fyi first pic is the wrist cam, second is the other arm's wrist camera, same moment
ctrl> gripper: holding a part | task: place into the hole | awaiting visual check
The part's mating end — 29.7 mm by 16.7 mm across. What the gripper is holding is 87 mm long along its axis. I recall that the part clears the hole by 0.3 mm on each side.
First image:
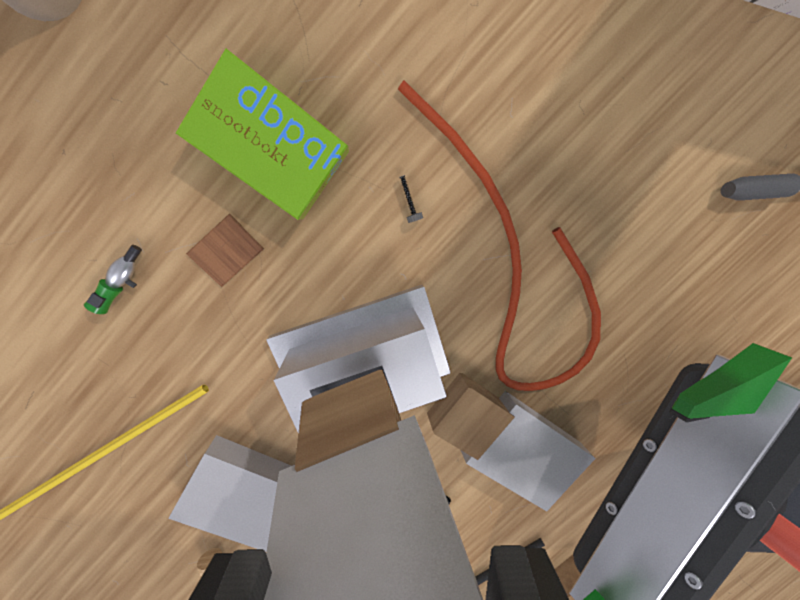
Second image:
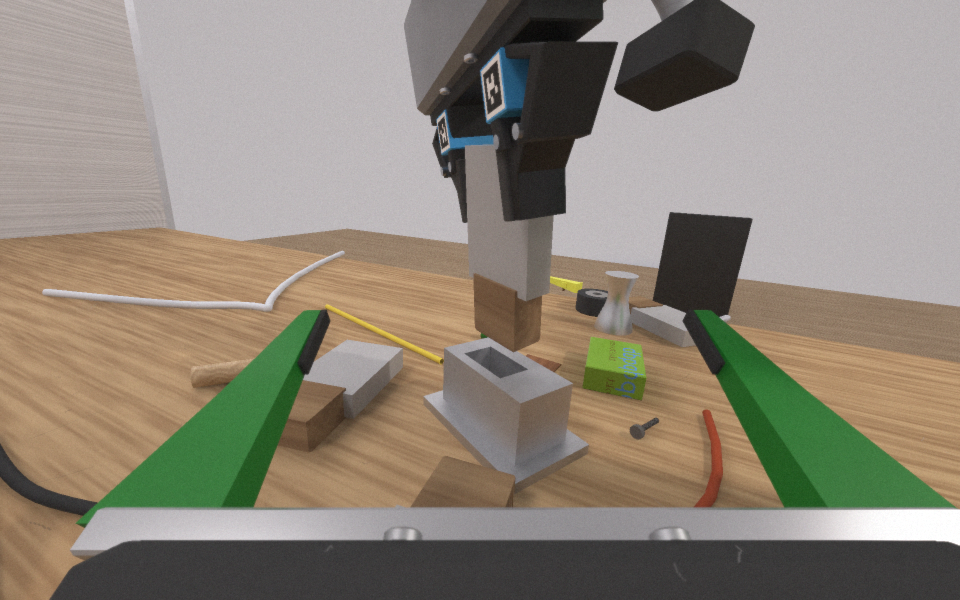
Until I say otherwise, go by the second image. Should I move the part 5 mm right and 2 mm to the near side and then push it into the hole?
Not yet. That move goes the wrong way. Tilt the part's back end 3° right and 7° to the far side, pivoting on its tip. Roll it 2° clockwise, as seen from its back end. Shift the part 5 mm left and 2 mm to the near side. Then guide it straight in.
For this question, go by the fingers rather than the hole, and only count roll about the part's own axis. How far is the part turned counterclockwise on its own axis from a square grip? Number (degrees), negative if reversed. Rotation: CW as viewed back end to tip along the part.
17
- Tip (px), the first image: [350, 401]
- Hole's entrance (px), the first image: [353, 396]
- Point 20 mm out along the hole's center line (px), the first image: [352, 426]
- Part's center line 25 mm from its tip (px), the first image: [356, 454]
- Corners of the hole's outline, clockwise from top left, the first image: [309, 390], [382, 365], [395, 401], [324, 426]
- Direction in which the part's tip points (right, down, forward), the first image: [-0.19, -0.34, 0.92]
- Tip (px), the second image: [506, 335]
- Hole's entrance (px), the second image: [495, 361]
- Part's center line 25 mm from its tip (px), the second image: [506, 288]
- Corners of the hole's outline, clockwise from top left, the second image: [463, 353], [490, 346], [528, 369], [500, 378]
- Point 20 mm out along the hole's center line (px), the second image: [497, 323]
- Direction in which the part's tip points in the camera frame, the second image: [0.02, 0.92, 0.40]
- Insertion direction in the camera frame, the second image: [-0.05, 0.95, 0.30]
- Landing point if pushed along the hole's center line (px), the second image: [504, 359]
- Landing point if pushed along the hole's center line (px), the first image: [351, 384]
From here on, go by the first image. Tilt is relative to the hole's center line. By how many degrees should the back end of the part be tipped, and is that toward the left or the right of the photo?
5°, toward the left.
